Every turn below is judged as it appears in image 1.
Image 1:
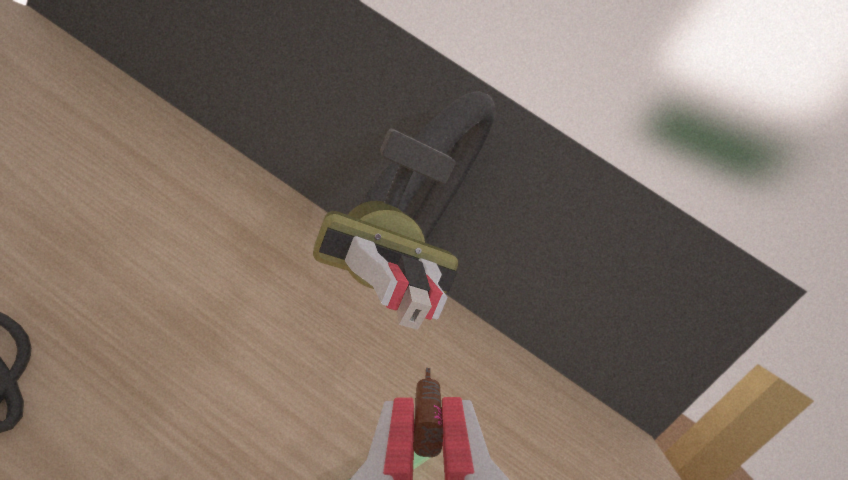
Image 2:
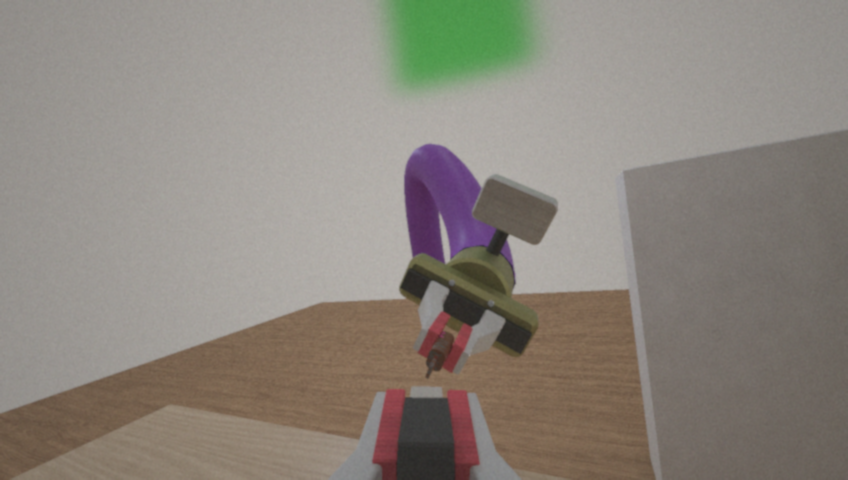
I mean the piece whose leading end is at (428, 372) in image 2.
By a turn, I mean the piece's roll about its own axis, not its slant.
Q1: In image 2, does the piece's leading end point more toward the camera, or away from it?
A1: toward
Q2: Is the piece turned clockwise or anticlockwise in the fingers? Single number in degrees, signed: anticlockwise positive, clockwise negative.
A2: -6
